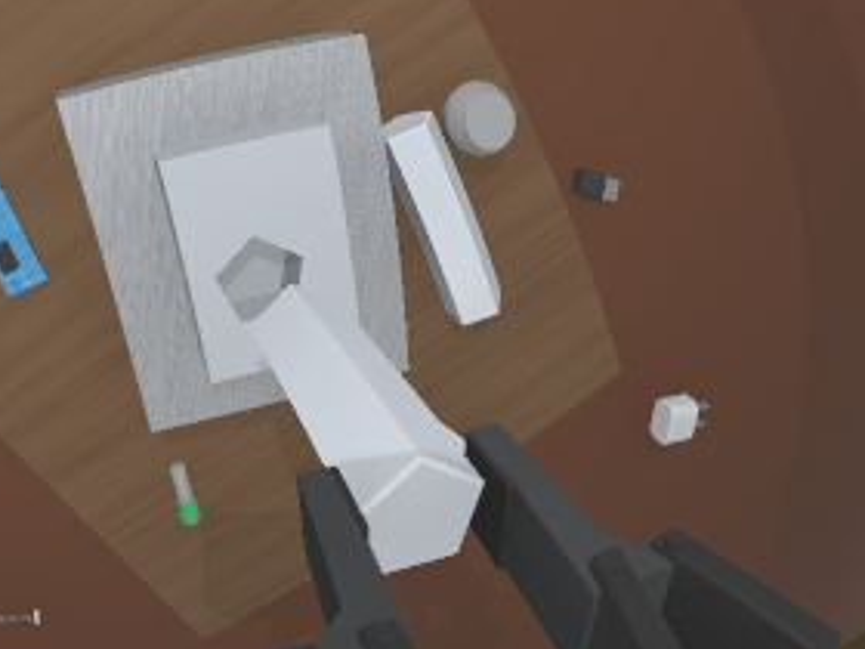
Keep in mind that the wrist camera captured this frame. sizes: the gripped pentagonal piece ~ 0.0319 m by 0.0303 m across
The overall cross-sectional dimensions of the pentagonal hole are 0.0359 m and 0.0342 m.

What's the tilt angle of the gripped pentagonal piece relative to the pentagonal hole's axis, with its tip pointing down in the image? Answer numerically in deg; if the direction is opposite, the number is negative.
0
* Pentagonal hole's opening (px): (262, 281)
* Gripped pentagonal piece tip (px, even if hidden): (296, 328)
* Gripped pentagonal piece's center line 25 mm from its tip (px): (319, 360)
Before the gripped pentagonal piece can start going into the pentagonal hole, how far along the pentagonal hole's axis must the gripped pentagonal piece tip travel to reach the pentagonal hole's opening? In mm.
Hard to tell at this size: about 30 to 60 mm. A closer look would settle it.
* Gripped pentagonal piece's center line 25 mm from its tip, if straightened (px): (319, 360)
